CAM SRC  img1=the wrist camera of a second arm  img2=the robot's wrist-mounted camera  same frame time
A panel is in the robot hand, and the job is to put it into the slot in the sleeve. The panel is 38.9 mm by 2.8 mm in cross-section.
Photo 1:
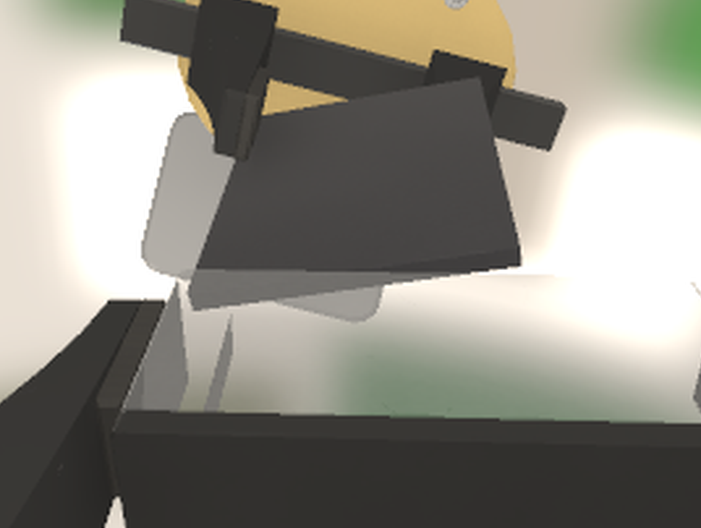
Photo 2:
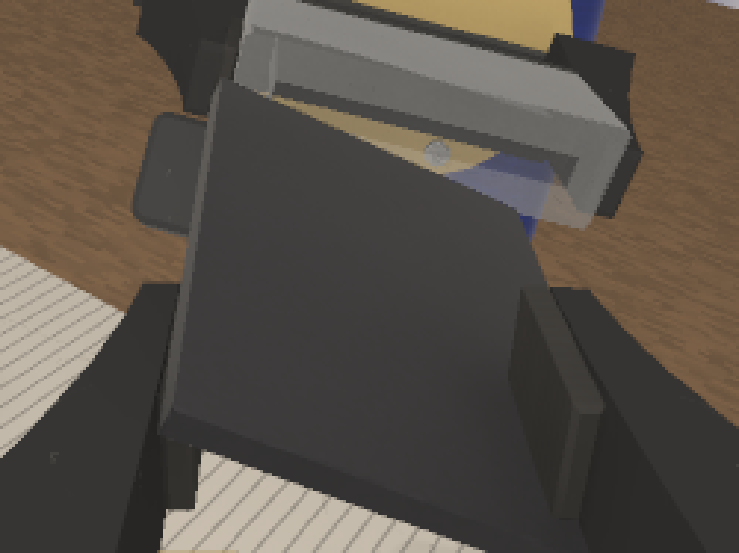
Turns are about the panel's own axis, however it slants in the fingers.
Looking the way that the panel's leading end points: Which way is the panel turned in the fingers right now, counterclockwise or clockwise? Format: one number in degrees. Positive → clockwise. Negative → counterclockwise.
25.5
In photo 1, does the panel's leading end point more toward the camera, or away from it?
Toward
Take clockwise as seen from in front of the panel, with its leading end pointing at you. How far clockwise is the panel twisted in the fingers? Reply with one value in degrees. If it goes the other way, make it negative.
-25.5
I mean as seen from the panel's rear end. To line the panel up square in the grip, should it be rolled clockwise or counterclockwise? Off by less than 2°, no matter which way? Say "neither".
Counterclockwise
